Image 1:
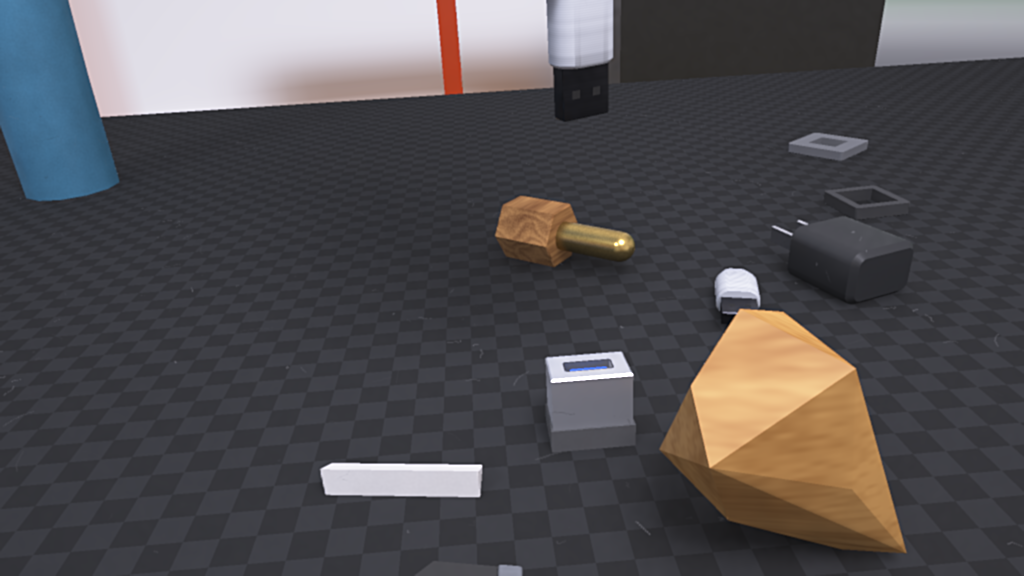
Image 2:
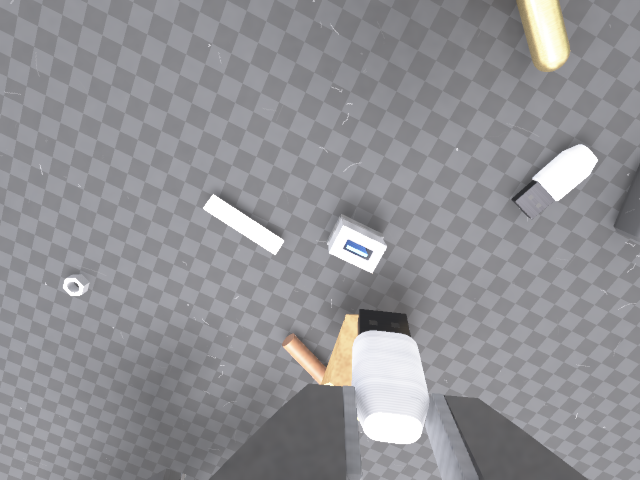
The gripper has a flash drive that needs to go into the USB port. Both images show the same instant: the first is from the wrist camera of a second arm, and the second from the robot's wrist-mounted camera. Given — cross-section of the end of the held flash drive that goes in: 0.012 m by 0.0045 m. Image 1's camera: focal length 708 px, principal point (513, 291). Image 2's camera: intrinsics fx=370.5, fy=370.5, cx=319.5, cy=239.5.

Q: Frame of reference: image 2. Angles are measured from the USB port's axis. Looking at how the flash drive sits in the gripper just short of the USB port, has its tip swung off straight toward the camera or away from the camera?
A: Its tip has swung 6° toward the camera.
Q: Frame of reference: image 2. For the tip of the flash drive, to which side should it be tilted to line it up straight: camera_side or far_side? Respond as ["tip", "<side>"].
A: ["tip", "far_side"]
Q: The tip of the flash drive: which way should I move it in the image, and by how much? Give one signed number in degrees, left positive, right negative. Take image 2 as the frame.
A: 7°
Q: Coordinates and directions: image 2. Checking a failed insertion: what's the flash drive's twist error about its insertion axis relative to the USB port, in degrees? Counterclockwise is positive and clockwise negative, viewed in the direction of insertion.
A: 22°
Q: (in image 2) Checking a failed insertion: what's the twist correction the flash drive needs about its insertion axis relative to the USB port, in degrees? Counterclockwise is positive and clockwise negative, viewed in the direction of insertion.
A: -22°
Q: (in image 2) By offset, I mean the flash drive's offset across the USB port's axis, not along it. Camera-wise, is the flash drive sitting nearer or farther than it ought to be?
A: nearer
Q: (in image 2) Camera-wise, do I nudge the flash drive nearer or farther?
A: farther
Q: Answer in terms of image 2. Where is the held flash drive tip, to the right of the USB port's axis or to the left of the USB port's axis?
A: right
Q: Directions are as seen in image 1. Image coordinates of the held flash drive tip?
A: (581, 115)
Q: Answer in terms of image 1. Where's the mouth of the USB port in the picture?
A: (587, 365)
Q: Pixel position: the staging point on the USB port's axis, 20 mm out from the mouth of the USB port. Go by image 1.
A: (586, 294)
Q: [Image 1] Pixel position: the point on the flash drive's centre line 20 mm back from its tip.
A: (580, 24)
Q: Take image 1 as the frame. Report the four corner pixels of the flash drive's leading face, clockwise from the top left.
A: (554, 118), (598, 108), (608, 113), (563, 122)
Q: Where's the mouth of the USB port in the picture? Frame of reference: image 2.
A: (358, 250)
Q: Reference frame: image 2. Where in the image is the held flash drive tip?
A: (381, 318)
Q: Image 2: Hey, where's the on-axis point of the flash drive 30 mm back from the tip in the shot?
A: (391, 412)
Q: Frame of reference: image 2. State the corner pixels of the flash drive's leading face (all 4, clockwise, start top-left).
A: (359, 308), (406, 313), (403, 327), (357, 322)
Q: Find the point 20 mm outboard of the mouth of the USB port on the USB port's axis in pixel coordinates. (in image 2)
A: (362, 265)
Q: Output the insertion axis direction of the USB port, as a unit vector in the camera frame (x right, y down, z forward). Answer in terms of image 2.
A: [0.01, -0.26, 0.97]
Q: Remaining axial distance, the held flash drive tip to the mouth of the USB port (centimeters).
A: 6.41 cm
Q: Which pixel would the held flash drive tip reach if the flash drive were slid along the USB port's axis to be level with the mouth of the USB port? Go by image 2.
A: (359, 247)
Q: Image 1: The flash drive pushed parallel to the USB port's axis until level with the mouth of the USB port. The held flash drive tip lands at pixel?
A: (587, 363)
